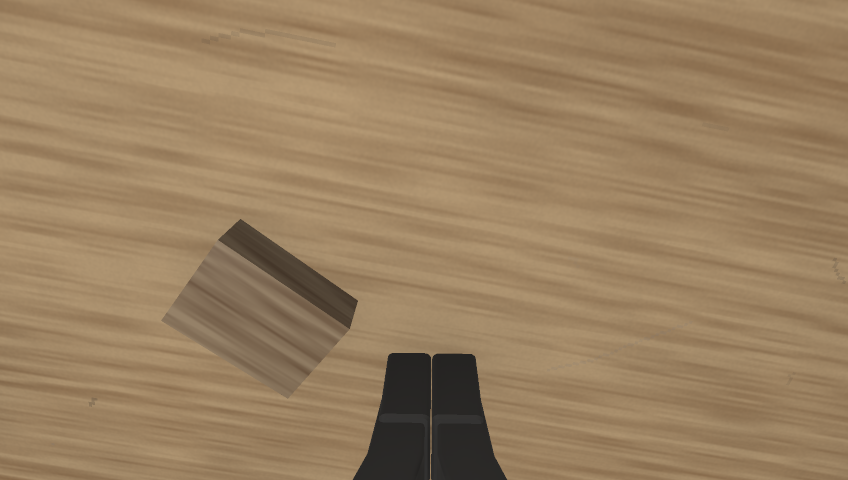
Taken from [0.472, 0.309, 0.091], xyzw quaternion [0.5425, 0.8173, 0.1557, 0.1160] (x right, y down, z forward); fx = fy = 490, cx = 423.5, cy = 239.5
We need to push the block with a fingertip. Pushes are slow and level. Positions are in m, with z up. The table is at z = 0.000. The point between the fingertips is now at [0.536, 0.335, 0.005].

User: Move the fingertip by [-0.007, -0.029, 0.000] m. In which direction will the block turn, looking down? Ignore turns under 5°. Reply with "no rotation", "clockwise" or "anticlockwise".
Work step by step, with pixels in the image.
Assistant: The push goes from [431, 384] to [314, 311].
In the image, it goes mostly left.
The center of mass is at [264, 310].
The push's line passes above the center of mass.
Pushing left, above the center of mass, turns it counterclockwise.
Answer: anticlockwise
